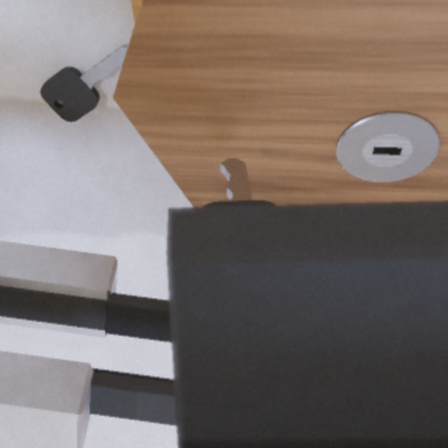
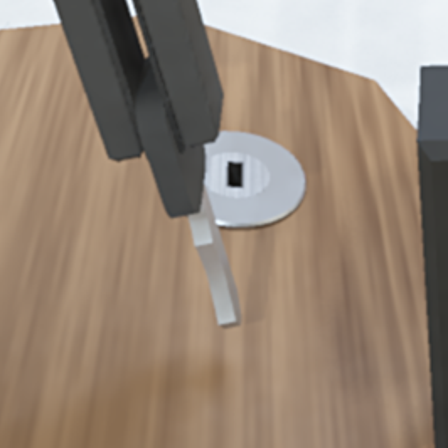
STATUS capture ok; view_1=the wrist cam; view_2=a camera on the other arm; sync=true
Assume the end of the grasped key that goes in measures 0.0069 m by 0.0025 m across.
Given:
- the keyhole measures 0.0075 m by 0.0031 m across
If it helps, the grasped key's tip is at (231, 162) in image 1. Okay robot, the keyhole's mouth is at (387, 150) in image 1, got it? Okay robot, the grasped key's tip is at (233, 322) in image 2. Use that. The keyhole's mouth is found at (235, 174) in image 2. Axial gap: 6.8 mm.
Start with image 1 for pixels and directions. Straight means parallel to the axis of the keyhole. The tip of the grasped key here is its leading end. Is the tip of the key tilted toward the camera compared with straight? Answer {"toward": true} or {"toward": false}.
{"toward": false}
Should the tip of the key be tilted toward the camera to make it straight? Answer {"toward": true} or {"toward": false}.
{"toward": true}
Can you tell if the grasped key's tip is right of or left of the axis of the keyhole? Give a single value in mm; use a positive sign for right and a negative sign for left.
-42
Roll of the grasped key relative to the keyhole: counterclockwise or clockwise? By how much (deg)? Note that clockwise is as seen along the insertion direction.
1 deg clockwise
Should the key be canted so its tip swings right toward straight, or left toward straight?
Right
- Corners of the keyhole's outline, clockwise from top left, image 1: (373, 146), (402, 147), (400, 155), (372, 154)
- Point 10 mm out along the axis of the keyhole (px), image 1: (390, 178)
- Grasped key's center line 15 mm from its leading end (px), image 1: (235, 188)
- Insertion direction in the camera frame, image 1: [0.14, -0.77, 0.62]
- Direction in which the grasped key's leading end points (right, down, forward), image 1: [0.03, -0.50, 0.87]
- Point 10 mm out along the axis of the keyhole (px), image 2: (241, 133)
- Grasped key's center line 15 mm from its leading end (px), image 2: (208, 243)
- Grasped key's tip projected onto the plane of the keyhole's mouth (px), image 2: (227, 353)
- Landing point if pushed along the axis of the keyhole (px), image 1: (233, 144)
